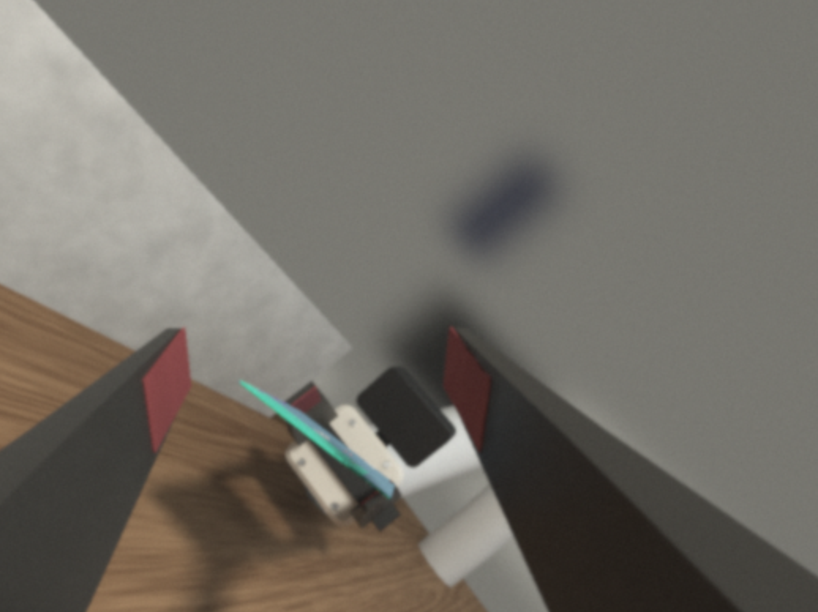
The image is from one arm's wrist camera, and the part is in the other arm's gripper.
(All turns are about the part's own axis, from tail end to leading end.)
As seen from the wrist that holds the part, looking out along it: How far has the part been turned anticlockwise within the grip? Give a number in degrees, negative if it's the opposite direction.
-14
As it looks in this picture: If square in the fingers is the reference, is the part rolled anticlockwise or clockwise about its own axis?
anticlockwise
